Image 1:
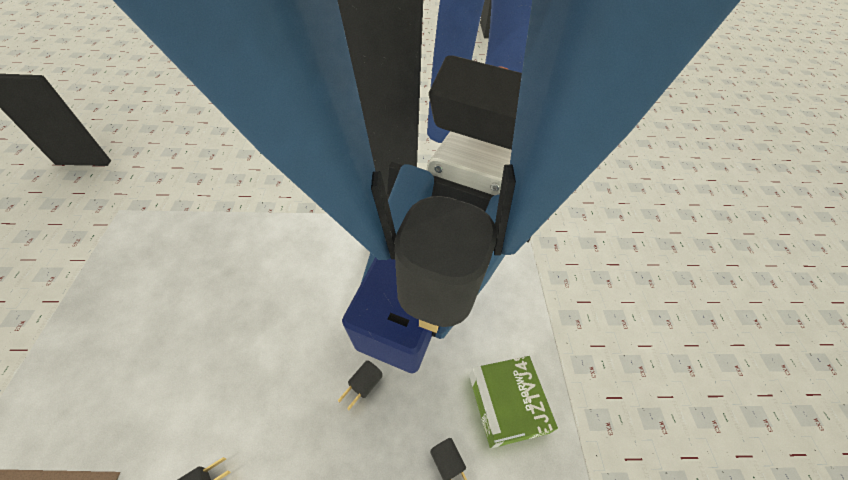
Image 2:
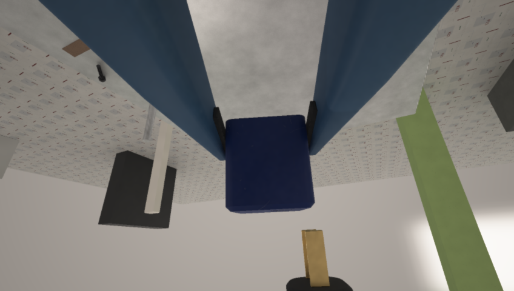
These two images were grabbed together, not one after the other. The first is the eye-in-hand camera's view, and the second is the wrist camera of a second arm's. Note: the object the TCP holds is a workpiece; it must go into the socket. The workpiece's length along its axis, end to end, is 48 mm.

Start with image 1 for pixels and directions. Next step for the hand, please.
Shift the workpiece 1.0 cm left and 0.5 cm away from the camera. Then guide it straight in.
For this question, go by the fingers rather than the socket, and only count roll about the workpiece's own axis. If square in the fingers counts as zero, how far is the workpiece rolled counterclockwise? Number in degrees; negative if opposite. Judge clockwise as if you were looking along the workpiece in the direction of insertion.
-21
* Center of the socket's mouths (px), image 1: (405, 304)
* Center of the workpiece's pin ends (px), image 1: (434, 311)
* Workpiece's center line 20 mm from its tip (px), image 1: (438, 285)
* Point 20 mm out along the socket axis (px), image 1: (404, 281)
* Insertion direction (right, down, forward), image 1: [-0.04, 0.51, 0.86]
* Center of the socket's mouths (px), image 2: (280, 210)
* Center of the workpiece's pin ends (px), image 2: (311, 229)
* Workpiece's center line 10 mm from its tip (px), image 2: (314, 257)
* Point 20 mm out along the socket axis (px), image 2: (284, 266)
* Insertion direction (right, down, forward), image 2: [-0.05, -0.95, 0.30]
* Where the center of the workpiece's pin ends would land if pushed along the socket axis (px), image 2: (308, 209)
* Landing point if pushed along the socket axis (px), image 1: (433, 318)
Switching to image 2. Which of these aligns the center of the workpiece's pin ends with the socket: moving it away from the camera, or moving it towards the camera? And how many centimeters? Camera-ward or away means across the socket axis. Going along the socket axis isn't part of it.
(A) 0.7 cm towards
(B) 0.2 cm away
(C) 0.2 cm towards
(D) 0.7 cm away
C
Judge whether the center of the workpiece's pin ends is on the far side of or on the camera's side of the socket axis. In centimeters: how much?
0.2 cm to the far side
